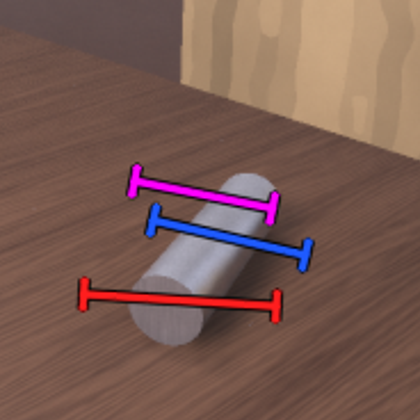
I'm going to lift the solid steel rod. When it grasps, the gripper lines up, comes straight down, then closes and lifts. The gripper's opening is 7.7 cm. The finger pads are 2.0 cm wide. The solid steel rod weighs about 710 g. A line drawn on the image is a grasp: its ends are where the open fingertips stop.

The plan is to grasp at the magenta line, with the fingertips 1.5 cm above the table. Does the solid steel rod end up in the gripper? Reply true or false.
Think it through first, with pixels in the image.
Open fingertips: (134, 181) and (272, 208)
Way in: a finger hits the solid steel rod at (268, 194).
Answer: false
